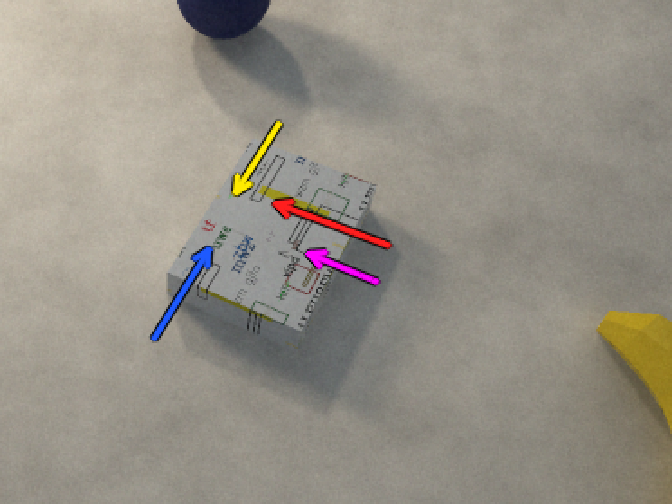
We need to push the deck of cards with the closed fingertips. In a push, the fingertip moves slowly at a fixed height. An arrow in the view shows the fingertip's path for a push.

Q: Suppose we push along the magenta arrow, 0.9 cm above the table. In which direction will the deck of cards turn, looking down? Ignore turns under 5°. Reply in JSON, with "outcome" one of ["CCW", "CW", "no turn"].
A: {"outcome": "no turn"}
